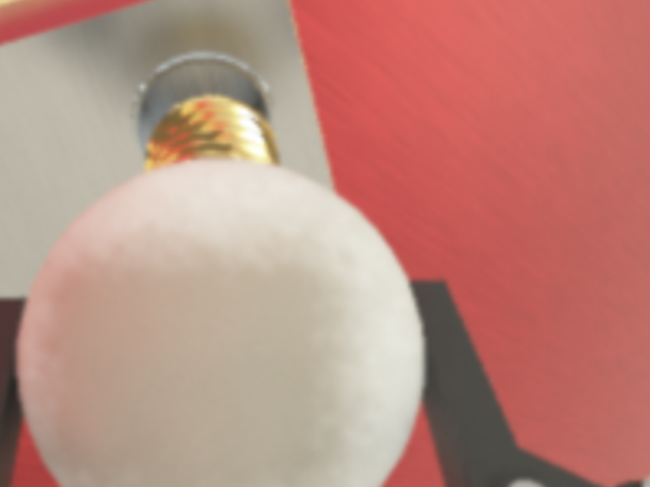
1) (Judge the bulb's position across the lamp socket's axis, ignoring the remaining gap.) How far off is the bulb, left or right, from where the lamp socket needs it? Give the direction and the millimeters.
1 mm right
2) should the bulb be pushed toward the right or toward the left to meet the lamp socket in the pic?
toward the left
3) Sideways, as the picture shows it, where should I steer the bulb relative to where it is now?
Further left
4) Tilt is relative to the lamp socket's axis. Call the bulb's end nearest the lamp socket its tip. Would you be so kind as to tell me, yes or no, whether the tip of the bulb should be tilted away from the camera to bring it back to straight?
Yes
